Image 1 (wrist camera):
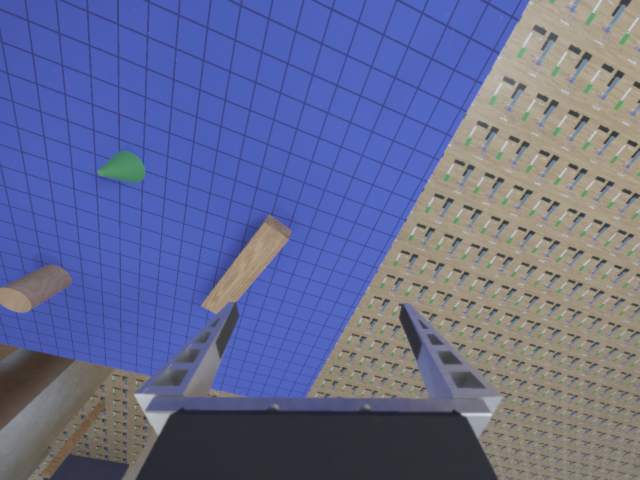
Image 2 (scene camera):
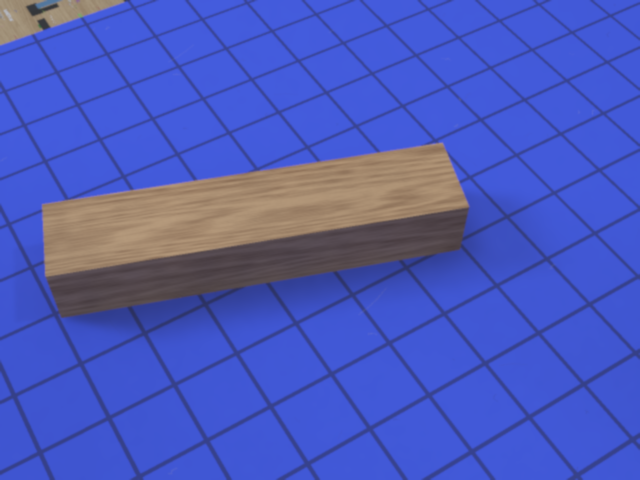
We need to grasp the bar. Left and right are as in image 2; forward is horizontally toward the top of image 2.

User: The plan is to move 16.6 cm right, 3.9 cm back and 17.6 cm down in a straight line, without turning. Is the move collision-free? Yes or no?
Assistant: No
